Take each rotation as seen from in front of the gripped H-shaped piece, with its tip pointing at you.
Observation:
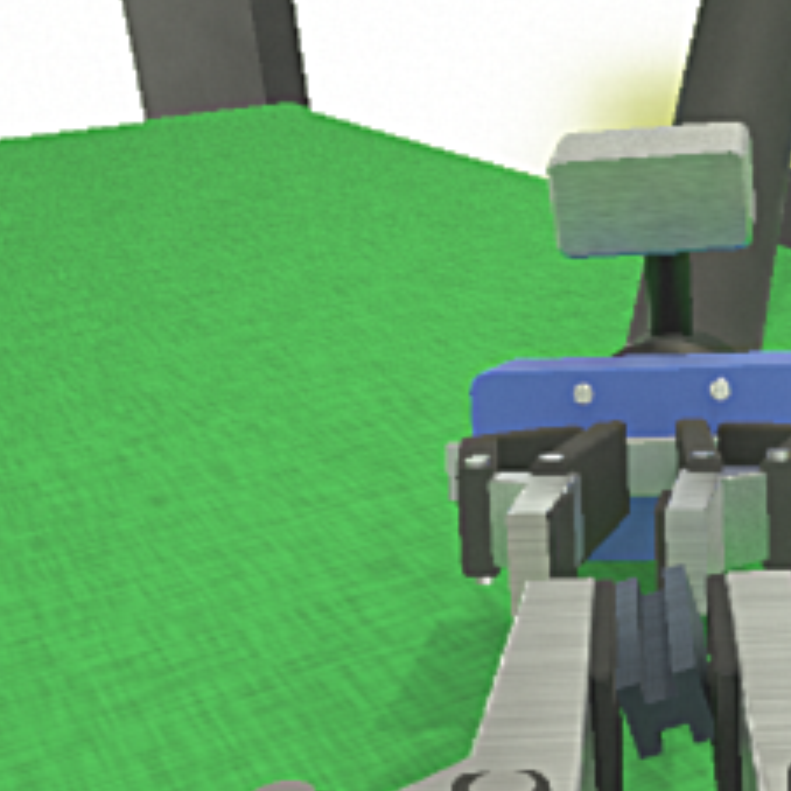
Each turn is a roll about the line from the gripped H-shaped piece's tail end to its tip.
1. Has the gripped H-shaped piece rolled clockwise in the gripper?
Yes
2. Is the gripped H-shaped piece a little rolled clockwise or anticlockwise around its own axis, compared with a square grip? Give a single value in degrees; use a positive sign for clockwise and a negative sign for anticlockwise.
14
